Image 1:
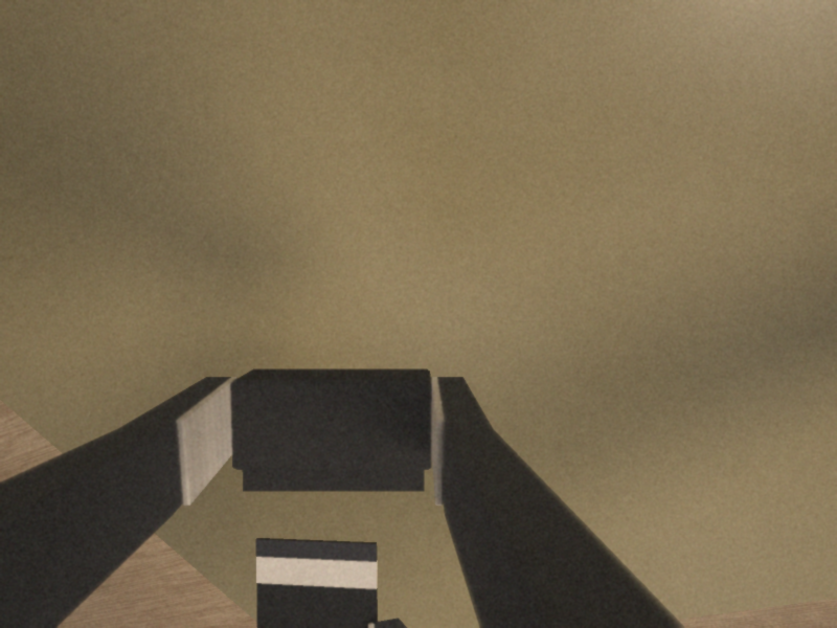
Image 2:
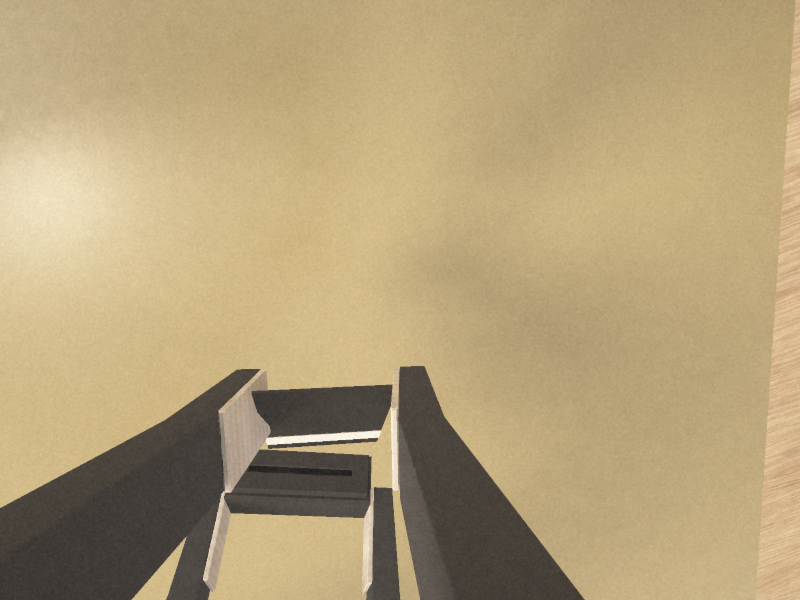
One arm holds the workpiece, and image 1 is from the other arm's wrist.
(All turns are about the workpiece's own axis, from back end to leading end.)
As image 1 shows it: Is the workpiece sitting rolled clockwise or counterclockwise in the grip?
Clockwise
